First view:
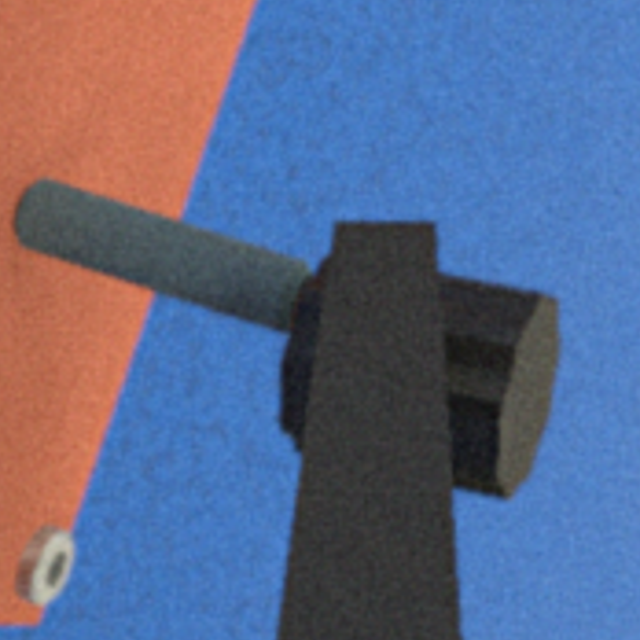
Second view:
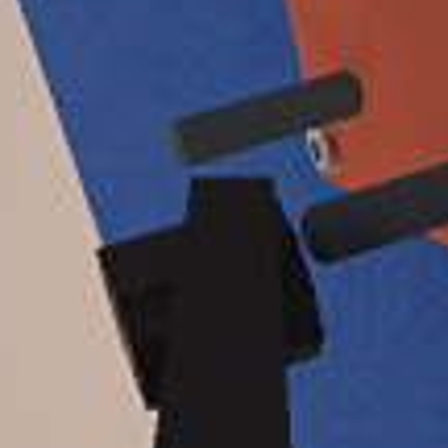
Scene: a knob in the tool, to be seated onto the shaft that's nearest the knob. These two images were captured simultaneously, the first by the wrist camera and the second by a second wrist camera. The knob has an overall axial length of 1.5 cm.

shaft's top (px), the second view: (309, 238)
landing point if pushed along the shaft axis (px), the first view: (281, 339)
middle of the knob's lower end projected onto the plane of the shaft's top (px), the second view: (325, 263)
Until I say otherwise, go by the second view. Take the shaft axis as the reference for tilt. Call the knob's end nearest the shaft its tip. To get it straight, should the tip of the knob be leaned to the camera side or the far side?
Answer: Lean it 6° to the far side.
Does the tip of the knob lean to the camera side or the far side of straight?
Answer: It leans to the camera side, by 6°.
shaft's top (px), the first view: (302, 300)
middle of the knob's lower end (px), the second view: (297, 273)
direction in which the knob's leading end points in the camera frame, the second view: [0.94, -0.30, 0.14]
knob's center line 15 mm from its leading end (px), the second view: (124, 328)
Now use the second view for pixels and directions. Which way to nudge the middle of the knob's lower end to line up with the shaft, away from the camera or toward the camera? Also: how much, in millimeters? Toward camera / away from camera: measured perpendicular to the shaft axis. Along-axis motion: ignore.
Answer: away, 2.4 mm
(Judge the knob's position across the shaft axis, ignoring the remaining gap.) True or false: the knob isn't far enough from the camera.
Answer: True
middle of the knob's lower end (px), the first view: (316, 351)
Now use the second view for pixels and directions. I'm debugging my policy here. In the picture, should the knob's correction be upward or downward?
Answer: Upward
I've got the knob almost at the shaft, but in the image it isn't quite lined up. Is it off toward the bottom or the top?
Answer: bottom
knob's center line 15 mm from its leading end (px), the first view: (526, 395)
